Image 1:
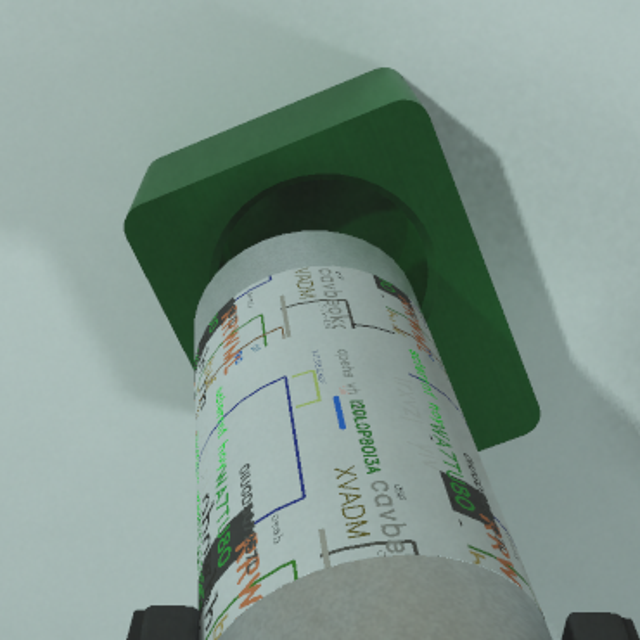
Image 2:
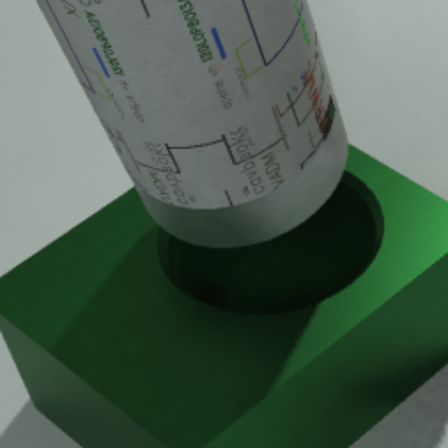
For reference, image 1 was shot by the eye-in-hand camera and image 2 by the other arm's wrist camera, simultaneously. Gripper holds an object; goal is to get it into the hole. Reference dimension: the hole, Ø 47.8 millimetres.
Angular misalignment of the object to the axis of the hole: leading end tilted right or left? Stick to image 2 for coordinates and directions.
right

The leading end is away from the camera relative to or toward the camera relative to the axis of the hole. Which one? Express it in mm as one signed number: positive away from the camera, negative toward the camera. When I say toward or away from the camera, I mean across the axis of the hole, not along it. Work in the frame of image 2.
+4

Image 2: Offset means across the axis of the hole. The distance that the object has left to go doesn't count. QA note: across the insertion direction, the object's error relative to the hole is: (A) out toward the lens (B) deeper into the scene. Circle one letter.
B

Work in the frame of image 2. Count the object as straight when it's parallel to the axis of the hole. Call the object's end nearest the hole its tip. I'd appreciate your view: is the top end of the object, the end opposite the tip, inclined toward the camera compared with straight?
Yes

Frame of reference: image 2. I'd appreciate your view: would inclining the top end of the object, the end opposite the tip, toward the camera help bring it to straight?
No

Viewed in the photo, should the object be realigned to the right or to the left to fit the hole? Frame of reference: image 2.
Right

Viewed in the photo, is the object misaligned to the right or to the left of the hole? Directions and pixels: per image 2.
Left
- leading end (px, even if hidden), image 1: (305, 321)
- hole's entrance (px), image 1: (324, 282)
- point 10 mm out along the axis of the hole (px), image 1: (326, 302)
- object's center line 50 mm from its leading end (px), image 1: (343, 509)
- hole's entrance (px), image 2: (270, 231)
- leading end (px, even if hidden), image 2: (245, 167)
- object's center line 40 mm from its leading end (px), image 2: (187, 25)
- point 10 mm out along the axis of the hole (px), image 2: (264, 197)
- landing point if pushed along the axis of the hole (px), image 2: (256, 221)
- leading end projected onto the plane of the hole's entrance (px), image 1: (302, 289)

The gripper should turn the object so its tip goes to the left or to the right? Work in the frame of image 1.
So the tip goes to the right.

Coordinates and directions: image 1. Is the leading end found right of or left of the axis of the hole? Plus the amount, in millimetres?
left, 5 mm
